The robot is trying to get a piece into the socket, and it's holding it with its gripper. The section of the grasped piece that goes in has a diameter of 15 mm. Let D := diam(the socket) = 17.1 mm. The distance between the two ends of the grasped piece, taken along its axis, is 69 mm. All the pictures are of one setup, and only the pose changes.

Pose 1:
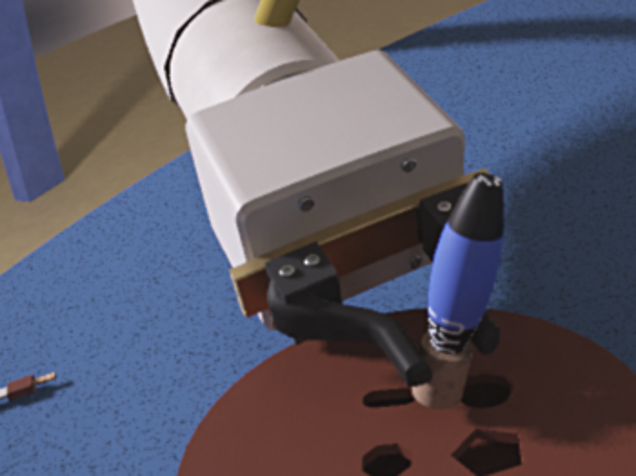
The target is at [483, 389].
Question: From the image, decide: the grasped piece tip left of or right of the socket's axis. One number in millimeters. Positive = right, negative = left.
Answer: -14.2
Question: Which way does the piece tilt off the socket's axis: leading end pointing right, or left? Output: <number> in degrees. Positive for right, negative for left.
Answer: -16
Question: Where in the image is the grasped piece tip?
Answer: [436, 393]
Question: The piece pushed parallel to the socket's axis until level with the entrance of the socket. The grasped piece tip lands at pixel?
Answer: [438, 408]

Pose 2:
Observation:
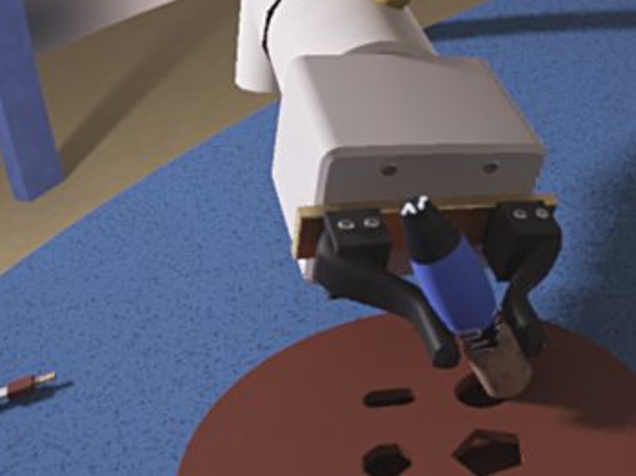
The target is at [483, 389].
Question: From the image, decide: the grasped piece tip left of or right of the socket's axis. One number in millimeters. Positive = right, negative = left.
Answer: 7.7
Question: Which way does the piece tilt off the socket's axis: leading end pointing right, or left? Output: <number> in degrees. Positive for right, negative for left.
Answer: 19
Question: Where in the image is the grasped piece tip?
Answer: [508, 379]
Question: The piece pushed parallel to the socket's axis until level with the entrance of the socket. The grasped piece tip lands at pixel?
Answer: [509, 386]

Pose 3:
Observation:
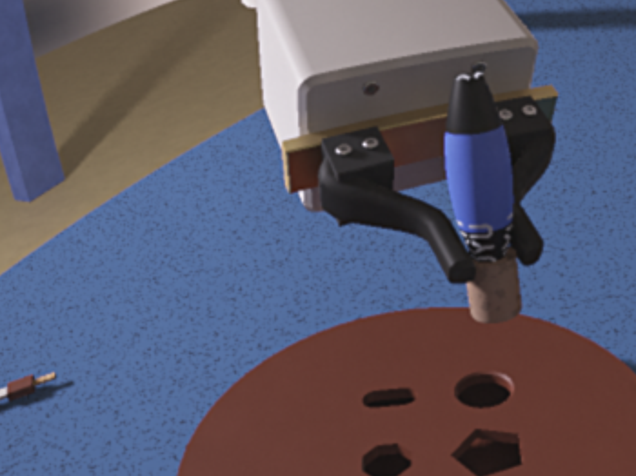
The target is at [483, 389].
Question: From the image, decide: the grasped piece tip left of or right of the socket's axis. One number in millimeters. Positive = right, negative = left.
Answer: 5.4
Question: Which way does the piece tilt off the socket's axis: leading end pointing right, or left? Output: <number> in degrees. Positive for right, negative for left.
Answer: 4
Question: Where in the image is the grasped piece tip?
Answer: [496, 311]
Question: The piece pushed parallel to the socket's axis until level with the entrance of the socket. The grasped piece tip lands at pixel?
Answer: [501, 383]

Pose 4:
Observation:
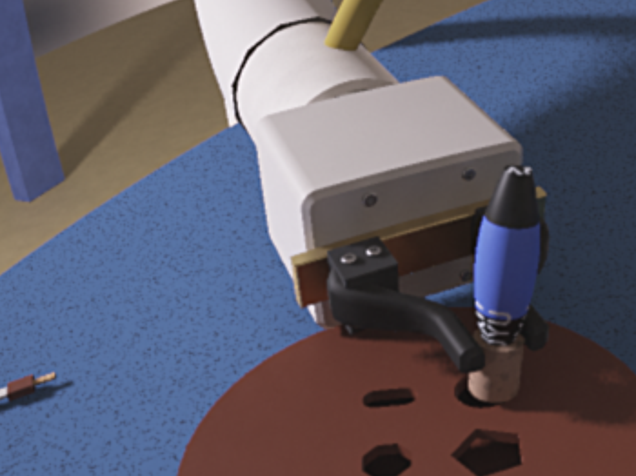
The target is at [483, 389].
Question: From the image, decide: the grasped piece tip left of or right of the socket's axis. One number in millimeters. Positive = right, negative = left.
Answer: 2.9
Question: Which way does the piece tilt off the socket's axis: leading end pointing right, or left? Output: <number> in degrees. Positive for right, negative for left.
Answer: -8
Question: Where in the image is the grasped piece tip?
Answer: [493, 388]
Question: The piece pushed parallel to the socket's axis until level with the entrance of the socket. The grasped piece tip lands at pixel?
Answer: [493, 395]
